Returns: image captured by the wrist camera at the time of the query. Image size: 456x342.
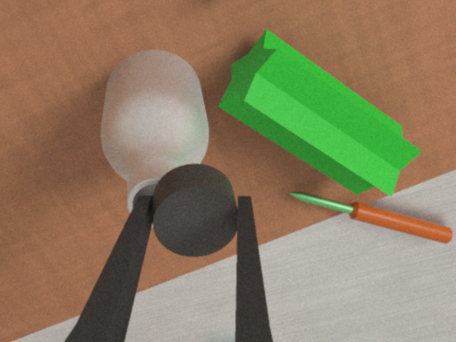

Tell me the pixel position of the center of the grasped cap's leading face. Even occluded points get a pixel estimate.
(193, 197)
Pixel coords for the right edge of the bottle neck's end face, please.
(187, 201)
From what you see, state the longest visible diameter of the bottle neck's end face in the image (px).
60 px
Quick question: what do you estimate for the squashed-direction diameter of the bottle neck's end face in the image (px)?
49 px
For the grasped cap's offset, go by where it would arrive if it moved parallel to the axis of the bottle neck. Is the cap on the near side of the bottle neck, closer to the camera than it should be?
Yes
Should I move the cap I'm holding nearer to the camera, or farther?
I should move it farther.
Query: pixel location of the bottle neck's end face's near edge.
(154, 178)
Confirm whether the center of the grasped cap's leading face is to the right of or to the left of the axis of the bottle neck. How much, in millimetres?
Right, 11 mm
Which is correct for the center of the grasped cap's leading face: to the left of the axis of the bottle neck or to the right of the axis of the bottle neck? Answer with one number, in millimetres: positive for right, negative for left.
11
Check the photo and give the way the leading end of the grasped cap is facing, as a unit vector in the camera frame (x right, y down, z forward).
[-0.07, -0.49, 0.87]
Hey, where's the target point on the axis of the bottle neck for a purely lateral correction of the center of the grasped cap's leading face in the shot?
(157, 220)
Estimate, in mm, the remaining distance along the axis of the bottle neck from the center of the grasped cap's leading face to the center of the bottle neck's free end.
9 mm
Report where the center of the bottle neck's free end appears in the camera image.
(157, 204)
